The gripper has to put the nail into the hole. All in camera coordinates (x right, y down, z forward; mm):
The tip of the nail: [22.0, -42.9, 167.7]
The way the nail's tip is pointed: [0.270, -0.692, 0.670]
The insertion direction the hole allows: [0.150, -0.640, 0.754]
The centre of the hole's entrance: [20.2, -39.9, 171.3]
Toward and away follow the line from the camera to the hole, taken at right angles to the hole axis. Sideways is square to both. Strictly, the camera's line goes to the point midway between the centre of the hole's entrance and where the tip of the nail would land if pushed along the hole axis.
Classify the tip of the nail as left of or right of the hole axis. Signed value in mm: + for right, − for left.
2
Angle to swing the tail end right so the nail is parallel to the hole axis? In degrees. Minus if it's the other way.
7.0
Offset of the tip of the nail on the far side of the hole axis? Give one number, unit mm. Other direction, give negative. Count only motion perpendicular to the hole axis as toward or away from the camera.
-5
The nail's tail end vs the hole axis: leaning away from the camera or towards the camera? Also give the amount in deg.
away, 5.7°
